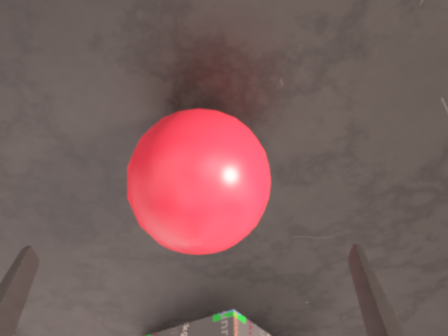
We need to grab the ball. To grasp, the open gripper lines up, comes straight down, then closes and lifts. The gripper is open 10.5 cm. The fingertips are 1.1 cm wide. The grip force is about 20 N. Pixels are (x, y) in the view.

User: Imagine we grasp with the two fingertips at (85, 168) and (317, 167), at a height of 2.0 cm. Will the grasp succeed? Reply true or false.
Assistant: true
